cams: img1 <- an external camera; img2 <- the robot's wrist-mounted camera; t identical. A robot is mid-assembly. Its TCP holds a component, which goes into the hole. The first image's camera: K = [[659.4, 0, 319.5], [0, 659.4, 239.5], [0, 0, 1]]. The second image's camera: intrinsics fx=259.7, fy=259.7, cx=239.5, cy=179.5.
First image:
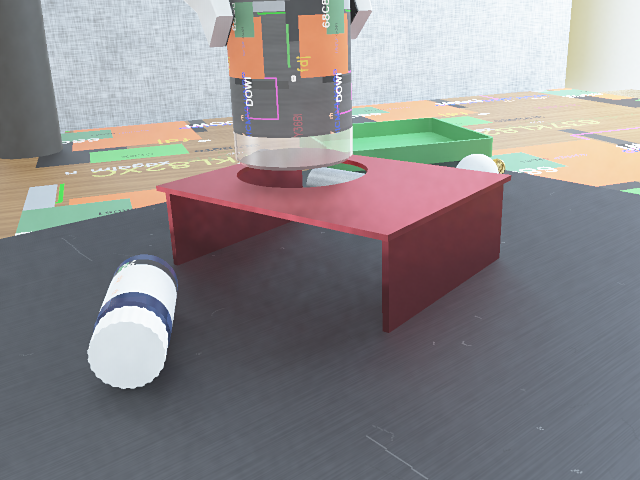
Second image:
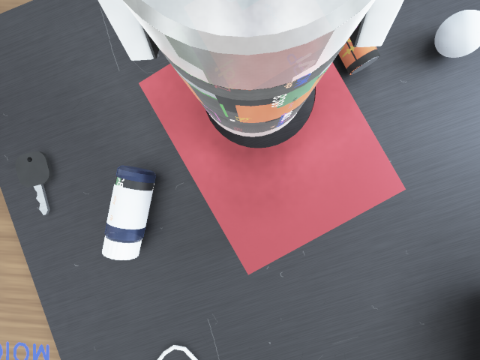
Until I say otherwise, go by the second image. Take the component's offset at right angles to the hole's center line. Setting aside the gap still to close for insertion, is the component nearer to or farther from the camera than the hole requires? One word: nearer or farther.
farther

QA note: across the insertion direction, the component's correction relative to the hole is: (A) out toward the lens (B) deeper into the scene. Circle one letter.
A

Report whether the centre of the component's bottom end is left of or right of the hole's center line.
Left

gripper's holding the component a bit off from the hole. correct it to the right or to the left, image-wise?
to the right

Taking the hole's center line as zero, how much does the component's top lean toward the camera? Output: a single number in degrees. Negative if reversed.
0
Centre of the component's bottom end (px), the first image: (294, 158)
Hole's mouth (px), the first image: (302, 171)
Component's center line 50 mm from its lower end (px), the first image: (289, 54)
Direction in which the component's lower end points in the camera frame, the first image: [0.03, 0.95, 0.32]
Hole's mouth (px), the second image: (258, 91)
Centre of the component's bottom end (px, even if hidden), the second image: (252, 84)
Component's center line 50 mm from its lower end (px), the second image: (251, 38)
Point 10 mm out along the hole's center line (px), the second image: (258, 85)
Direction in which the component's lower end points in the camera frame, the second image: [0.06, -0.02, 1.00]
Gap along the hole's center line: 6.6 mm
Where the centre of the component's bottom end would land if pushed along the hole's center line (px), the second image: (253, 88)
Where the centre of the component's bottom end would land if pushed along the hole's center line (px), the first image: (295, 171)
